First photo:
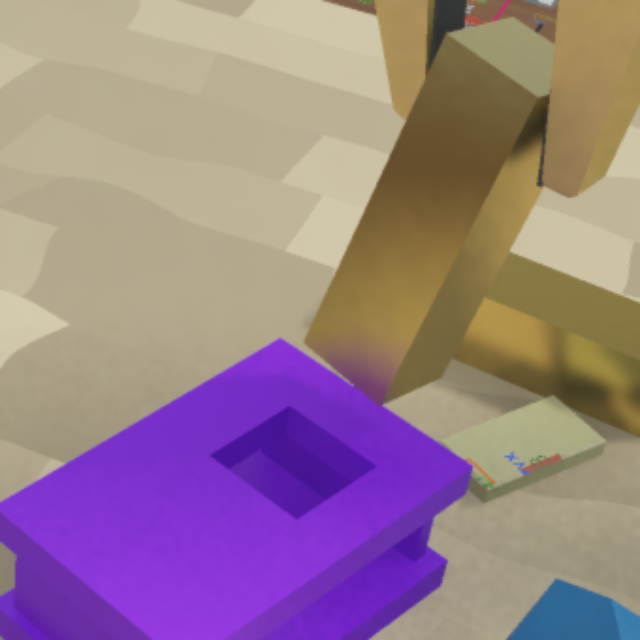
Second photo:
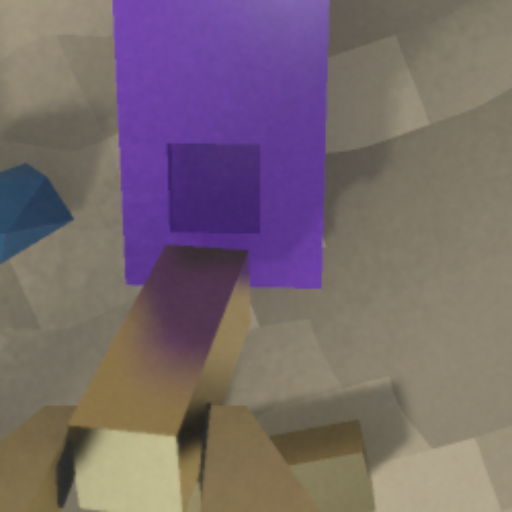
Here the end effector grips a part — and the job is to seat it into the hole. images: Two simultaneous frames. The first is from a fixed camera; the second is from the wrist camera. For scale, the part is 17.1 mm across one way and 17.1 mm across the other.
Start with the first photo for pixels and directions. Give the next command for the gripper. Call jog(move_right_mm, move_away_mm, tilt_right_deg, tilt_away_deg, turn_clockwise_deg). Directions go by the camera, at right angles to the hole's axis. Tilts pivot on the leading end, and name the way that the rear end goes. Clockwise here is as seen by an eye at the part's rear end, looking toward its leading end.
jog(-9.6, -13.7, -13, -5, 0)
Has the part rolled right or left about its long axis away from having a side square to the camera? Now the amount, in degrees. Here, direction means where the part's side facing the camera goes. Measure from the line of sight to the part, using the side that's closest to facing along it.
25 degrees left
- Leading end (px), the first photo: (372, 360)
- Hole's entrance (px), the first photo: (293, 460)
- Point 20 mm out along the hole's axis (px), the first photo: (309, 367)
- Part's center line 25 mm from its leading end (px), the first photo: (433, 238)
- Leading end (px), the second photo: (208, 283)
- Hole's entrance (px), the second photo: (213, 189)
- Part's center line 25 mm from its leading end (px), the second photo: (178, 353)
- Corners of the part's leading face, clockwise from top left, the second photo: (165, 244), (248, 250), (250, 321), (171, 315)
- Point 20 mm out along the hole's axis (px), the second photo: (204, 215)
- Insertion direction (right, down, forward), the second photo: [0.06, -0.34, 0.94]
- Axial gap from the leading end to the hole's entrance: 13 mm
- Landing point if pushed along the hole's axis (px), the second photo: (214, 263)
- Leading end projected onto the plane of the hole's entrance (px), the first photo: (360, 418)
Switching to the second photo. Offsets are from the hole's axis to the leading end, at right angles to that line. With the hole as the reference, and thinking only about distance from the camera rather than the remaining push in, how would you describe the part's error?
Further from the camera than the target
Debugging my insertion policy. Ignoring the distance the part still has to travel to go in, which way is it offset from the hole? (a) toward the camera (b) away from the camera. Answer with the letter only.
b
